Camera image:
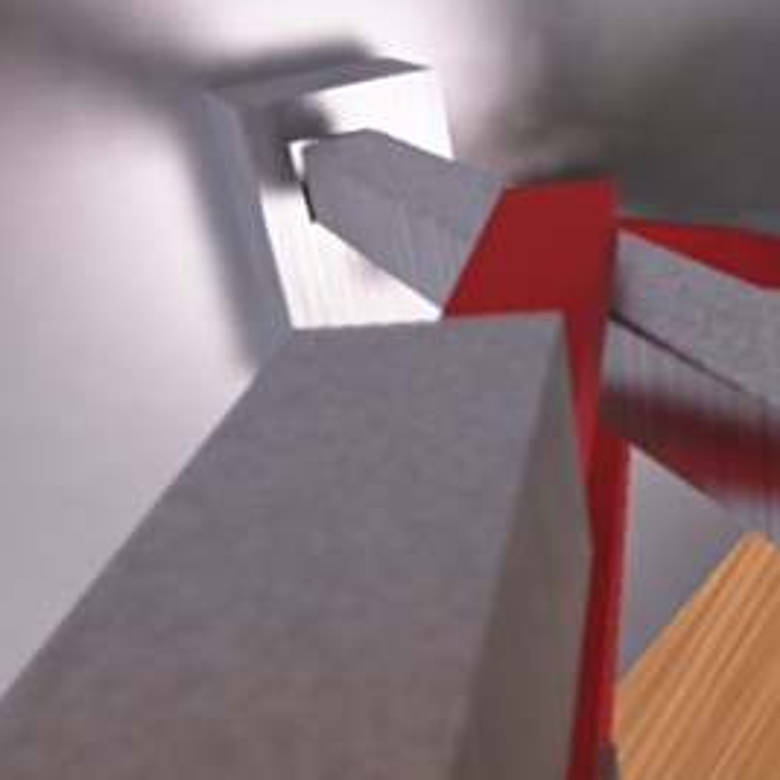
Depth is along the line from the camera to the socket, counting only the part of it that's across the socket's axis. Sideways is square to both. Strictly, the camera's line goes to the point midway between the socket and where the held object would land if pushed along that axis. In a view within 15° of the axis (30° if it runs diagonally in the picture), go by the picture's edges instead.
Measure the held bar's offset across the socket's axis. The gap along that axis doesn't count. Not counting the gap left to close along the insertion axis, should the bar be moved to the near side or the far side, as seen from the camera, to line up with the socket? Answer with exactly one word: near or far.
far

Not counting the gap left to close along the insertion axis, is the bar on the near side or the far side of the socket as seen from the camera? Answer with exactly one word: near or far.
near

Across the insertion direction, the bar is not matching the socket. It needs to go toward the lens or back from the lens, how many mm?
Back from the lens, 3 mm.
